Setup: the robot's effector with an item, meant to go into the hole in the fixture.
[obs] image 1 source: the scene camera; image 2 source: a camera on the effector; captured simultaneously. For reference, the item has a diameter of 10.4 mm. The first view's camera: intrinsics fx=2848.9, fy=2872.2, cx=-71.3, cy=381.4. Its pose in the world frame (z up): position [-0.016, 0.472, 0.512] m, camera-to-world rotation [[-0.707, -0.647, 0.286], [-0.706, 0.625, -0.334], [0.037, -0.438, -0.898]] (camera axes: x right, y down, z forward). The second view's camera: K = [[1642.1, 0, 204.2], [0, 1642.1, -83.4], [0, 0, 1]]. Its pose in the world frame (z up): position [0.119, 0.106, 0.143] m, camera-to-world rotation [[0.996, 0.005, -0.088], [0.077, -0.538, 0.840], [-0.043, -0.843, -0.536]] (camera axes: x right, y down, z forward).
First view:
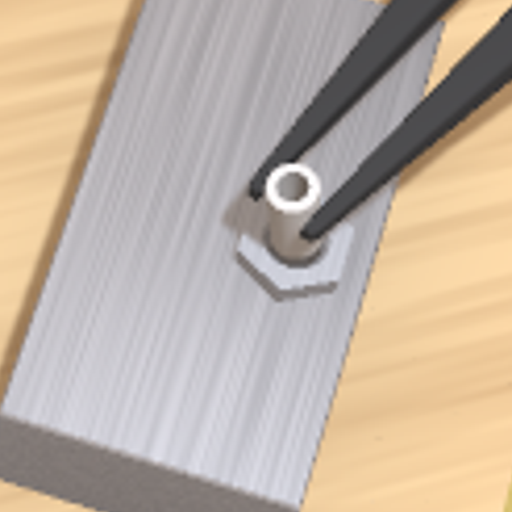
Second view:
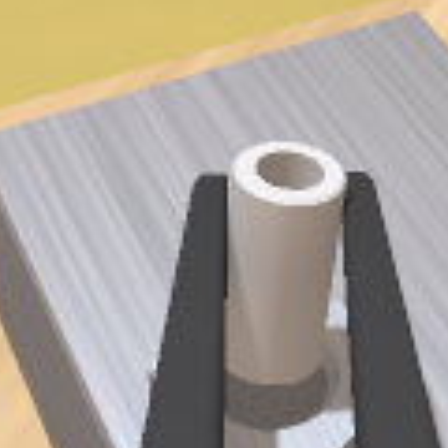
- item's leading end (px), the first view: (296, 234)
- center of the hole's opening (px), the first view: (296, 239)
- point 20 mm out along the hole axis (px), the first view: (312, 188)
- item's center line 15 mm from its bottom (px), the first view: (293, 199)
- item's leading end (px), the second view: (267, 349)
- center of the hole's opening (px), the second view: (270, 375)
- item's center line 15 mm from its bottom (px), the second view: (284, 217)
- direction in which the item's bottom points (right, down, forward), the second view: [-0.08, 0.91, 0.40]
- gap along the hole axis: 2.8 mm
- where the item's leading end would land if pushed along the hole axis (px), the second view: (268, 369)
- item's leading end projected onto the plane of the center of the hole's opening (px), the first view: (294, 241)
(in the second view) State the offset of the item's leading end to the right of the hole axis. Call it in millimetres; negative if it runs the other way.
-0.1
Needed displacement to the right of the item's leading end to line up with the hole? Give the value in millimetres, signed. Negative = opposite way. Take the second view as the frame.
0.1
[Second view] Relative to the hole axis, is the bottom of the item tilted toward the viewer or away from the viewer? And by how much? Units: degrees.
9° toward
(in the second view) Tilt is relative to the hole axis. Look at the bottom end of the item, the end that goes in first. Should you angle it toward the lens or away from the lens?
away
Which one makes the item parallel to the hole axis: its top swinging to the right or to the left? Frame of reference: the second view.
left
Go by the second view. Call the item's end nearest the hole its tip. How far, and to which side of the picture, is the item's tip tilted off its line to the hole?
7° to the left
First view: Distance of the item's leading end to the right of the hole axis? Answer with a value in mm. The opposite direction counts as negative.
-0.1
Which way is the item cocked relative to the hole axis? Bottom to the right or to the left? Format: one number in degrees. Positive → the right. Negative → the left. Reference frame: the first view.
10
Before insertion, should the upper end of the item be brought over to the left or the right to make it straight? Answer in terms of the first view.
right
